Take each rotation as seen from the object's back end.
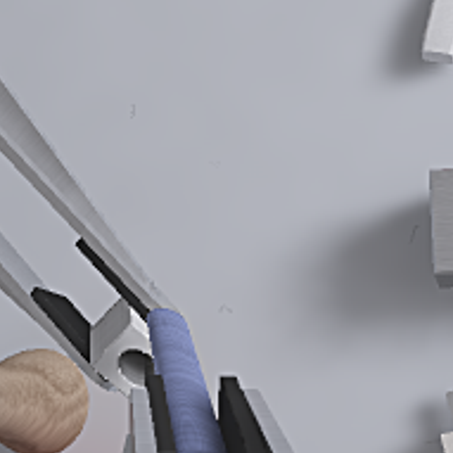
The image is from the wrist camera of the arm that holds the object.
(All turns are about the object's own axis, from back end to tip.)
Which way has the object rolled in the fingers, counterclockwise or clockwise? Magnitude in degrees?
Clockwise, 24 degrees

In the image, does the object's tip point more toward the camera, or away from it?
Away
